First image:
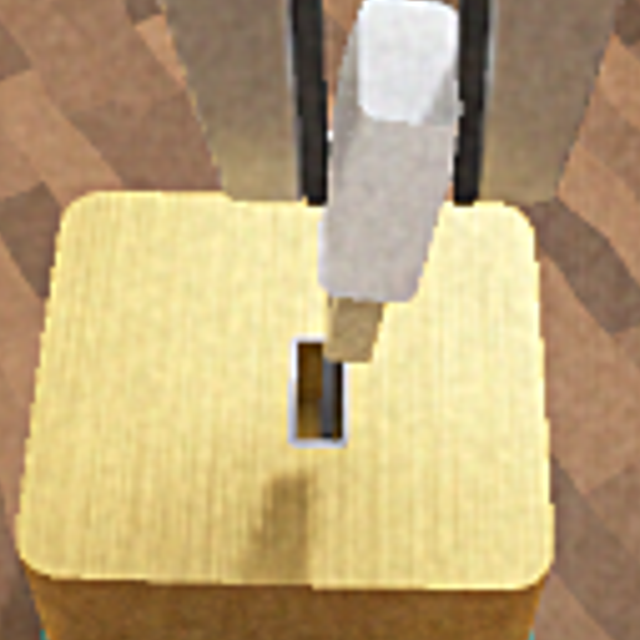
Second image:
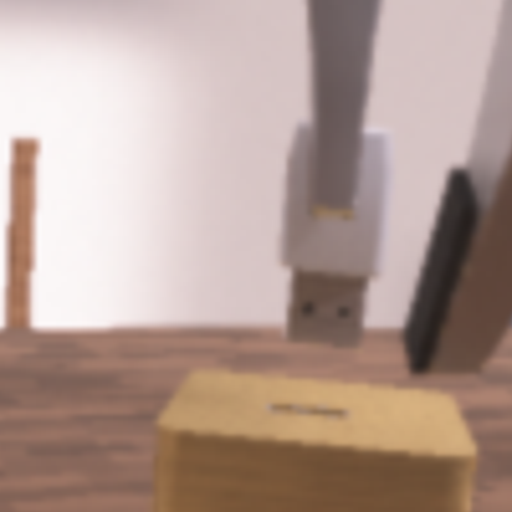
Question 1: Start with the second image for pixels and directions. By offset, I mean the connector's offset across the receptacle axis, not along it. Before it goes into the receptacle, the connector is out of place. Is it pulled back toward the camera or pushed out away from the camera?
Pulled back

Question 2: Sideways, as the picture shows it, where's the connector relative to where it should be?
Too far right

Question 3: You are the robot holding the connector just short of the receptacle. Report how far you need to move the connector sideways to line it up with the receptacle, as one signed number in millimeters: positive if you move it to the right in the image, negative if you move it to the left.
-1 mm

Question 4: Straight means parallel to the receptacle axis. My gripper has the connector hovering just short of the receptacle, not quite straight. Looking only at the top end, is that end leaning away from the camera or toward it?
Toward the camera.

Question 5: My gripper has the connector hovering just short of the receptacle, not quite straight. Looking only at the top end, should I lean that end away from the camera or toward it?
Away from the camera.

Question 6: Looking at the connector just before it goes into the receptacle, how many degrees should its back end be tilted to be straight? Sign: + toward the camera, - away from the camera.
-7°
